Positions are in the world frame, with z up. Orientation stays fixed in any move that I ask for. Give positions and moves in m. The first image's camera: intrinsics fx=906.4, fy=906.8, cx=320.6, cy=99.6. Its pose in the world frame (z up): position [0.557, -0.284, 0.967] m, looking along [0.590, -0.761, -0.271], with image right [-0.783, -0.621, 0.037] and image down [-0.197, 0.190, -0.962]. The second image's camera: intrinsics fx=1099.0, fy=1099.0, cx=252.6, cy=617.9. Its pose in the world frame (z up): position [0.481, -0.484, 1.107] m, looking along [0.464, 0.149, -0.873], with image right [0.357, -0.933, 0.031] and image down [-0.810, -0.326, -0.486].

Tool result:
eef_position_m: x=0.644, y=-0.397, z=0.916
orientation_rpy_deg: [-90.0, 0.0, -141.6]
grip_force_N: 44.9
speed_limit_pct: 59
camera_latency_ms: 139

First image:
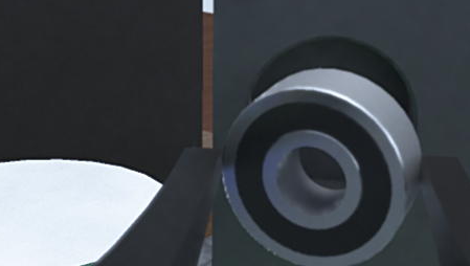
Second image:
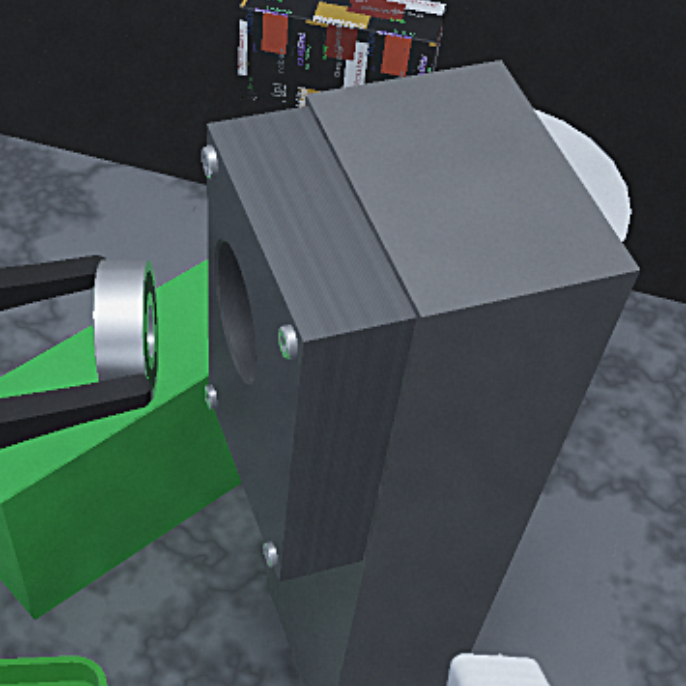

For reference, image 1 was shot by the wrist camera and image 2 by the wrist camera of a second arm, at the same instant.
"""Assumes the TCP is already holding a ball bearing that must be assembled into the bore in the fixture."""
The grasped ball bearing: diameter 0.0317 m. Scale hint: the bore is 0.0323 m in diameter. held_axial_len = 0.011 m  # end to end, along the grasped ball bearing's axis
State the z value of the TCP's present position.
0.916 m

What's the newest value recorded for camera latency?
139 ms
